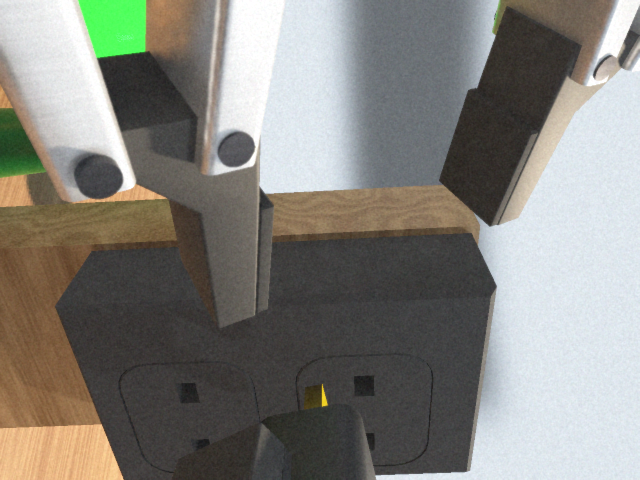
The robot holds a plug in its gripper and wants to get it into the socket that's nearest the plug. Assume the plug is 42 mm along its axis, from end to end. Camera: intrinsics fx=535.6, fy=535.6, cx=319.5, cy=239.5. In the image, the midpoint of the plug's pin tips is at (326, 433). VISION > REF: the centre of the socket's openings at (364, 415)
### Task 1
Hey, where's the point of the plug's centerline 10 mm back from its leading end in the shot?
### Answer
(326, 464)

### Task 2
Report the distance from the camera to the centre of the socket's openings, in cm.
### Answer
15.2 cm

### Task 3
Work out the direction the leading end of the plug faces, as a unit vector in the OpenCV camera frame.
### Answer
[0.01, -0.34, 0.94]

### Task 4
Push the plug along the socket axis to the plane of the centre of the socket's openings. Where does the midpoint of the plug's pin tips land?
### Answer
(326, 389)

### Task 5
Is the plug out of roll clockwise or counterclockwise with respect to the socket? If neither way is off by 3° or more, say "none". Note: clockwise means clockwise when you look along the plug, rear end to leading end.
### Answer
counterclockwise

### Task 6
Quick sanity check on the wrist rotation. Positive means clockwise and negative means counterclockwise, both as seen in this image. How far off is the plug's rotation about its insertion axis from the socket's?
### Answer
-9.3°

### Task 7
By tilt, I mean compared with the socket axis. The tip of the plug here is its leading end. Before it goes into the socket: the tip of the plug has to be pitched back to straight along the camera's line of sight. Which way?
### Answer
Toward the lens

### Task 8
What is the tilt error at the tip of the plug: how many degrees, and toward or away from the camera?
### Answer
11.6° away from the camera

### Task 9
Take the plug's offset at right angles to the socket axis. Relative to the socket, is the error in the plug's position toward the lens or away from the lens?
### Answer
Toward the lens

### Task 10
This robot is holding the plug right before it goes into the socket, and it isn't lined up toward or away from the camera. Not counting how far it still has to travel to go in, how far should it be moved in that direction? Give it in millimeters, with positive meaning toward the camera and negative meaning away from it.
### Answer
-10.5 mm
